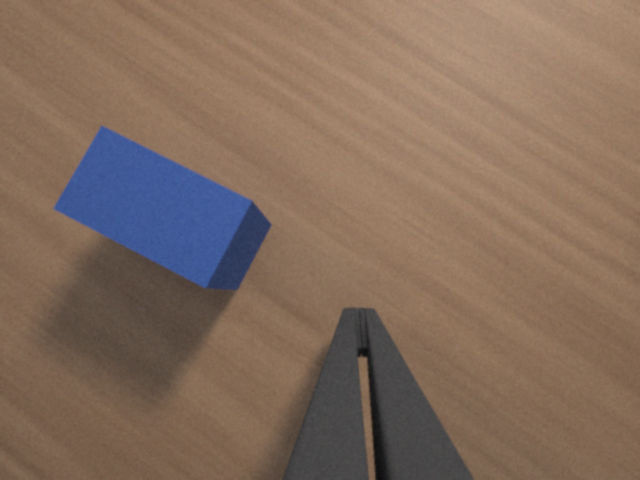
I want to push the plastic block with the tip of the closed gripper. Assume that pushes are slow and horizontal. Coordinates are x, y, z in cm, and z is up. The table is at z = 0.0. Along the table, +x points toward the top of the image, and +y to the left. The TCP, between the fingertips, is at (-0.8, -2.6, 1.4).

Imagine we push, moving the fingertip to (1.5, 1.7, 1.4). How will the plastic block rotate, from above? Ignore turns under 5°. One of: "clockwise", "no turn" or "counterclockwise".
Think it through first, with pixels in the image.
The push goes from (358, 311) to (235, 248).
In the image, it goes mostly left.
The center of mass is at (177, 217). Projected to the push's height, it's at (185, 221).
The push's line passes through the center of mass.
Pushing left, through the center of mass, slides it with almost no turn.
Answer: no turn

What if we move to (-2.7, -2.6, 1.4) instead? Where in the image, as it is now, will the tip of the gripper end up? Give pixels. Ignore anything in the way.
(359, 369)

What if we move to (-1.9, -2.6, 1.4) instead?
(359, 345)
